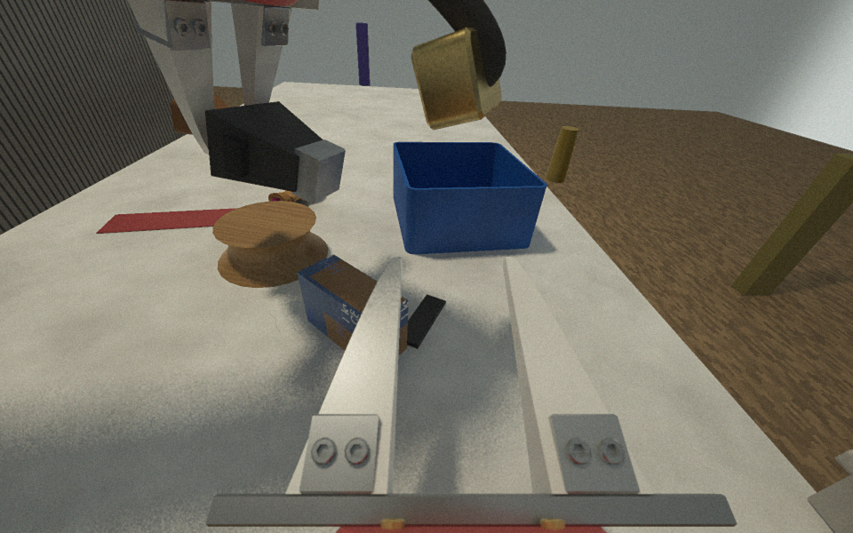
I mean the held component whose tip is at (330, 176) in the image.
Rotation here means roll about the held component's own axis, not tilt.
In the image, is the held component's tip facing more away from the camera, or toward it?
toward
